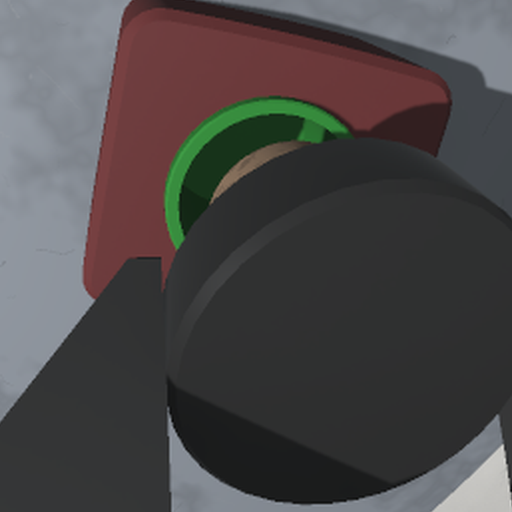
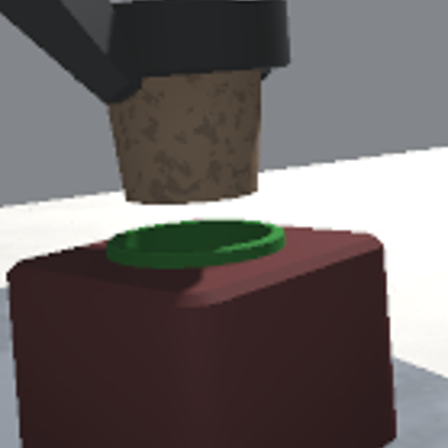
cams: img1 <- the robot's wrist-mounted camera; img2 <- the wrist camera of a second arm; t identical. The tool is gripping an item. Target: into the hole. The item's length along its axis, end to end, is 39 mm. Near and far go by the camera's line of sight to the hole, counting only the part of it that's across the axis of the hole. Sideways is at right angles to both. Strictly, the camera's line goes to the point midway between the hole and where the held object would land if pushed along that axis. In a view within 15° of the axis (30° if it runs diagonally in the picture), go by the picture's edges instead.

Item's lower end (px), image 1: [290, 221]
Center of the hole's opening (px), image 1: [271, 204]
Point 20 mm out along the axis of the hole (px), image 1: [300, 259]
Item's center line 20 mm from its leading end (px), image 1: [325, 285]
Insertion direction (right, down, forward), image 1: [0.00, -0.42, 0.91]
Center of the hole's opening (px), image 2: [194, 234]
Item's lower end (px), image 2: [191, 194]
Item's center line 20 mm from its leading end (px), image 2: [184, 98]
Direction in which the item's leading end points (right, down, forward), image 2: [0.08, 1.00, 0.03]
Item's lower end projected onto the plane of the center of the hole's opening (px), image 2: [194, 235]
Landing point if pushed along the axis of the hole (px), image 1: [278, 200]

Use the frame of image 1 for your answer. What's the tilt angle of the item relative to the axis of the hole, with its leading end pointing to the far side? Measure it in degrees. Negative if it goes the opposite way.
0

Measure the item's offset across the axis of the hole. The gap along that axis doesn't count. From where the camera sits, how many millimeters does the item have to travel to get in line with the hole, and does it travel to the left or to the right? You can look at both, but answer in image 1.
1 mm, to the left

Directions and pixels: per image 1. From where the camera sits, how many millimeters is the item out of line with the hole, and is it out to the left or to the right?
1 mm, to the right

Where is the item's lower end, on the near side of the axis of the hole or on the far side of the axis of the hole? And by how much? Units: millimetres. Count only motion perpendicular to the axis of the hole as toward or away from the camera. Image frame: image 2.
Near side, 1 mm

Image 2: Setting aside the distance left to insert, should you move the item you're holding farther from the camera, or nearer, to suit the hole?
Farther

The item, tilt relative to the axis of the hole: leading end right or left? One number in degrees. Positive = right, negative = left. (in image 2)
0
